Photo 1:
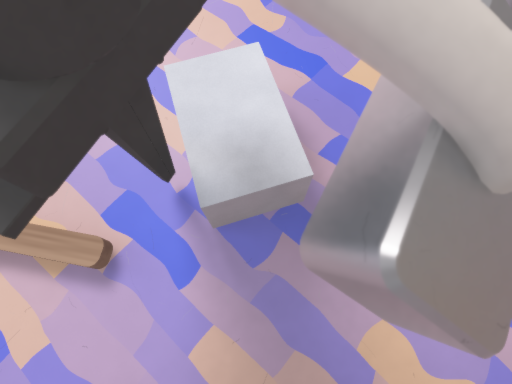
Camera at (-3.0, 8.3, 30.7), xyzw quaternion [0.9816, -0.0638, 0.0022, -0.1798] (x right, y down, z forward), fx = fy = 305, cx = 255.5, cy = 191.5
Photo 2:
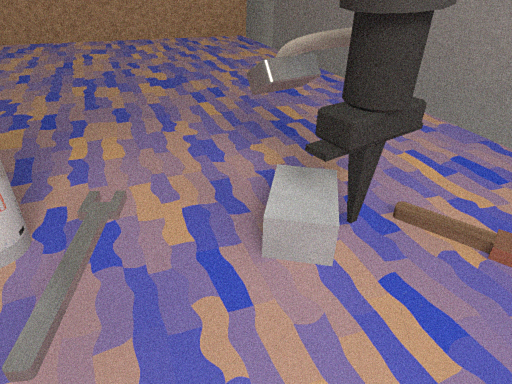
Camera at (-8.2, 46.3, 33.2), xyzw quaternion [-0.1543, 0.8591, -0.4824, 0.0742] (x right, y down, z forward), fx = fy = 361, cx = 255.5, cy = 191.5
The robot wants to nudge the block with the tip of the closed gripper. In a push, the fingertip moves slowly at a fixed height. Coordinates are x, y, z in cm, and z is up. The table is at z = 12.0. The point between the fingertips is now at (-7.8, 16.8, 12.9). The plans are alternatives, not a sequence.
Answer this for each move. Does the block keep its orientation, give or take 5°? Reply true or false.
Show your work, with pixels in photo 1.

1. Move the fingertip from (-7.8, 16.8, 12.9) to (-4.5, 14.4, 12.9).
Center of mass: (235, 135)
Path: (169, 176) to (224, 204)
Looking along the push, its line passes 4.0 cm right of the center of mass.
Pushing on the right turns it counterclockwise.
Answer: false

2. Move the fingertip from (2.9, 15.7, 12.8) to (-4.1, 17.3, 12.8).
Center of mass: (235, 135)
Path: (337, 172) to (226, 162)
Looking along the push, its line passes 1.3 cm left of the center of mass.
Pushing on the left turns it clockwise.
Answer: false
